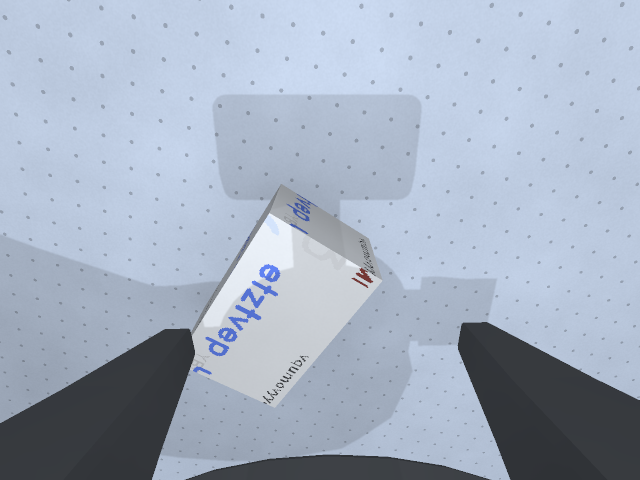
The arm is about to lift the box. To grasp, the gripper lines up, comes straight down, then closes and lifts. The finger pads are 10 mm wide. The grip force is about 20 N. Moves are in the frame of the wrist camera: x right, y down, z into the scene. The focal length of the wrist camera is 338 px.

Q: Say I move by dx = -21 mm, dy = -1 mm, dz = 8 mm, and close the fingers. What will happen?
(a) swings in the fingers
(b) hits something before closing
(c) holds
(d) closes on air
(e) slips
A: d
